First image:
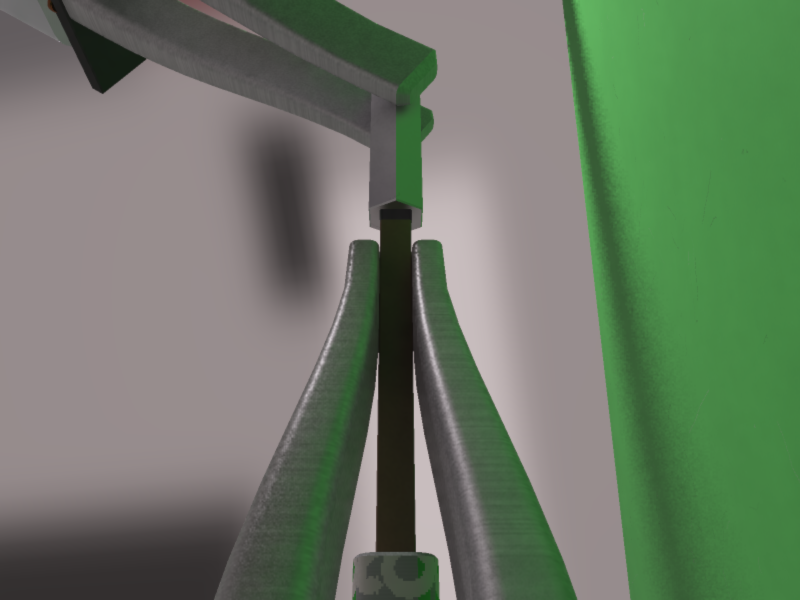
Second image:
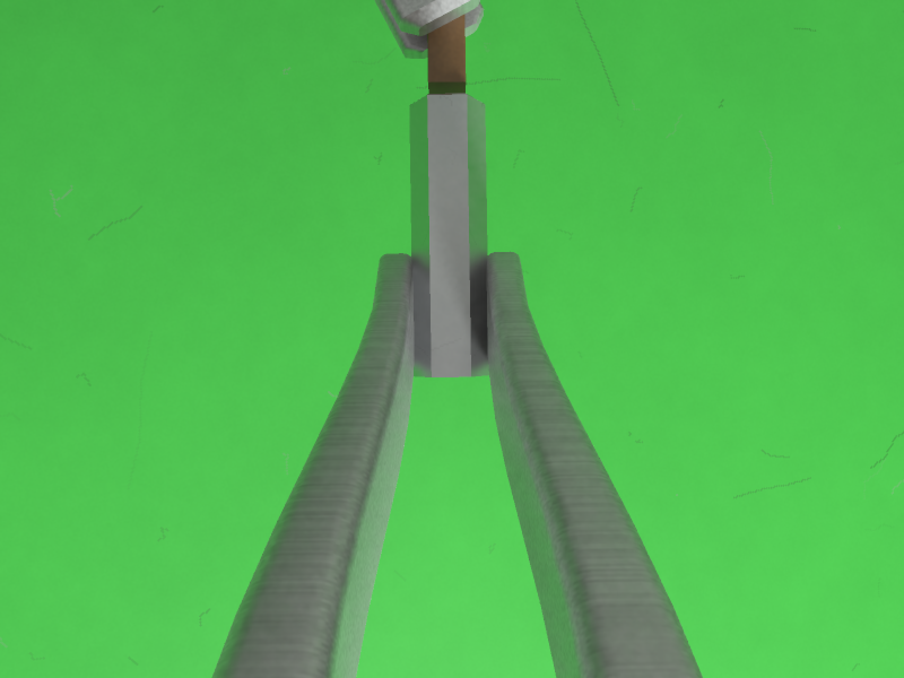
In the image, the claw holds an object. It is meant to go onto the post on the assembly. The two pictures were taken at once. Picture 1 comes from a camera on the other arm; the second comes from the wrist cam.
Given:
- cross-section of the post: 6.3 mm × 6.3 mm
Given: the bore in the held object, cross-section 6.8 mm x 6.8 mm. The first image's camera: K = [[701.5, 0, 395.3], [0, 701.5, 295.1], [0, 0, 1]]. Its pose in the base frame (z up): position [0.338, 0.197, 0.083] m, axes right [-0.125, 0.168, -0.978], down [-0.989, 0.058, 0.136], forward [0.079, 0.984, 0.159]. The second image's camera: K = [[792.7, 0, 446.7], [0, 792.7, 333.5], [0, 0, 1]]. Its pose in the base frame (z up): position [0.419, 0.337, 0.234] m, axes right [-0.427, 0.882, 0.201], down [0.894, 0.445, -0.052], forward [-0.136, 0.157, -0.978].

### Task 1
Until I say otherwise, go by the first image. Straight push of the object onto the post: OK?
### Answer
Yes. It's lined up and straight, so guide it straight on.

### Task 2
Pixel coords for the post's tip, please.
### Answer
[395, 228]

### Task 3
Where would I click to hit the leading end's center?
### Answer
[395, 218]

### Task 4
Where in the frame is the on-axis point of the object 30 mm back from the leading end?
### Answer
[395, 114]

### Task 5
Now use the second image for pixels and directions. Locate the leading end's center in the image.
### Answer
[447, 103]

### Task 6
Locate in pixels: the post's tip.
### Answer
[447, 88]

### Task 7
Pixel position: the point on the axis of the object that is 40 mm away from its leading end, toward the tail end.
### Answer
[450, 337]

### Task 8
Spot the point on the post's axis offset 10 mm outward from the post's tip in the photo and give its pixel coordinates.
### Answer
[447, 146]

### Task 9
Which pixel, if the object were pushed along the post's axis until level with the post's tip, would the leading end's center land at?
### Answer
[447, 88]

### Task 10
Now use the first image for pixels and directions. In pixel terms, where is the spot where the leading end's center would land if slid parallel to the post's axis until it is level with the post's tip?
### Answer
[395, 228]

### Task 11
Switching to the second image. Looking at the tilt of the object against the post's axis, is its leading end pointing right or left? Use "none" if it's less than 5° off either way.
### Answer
none
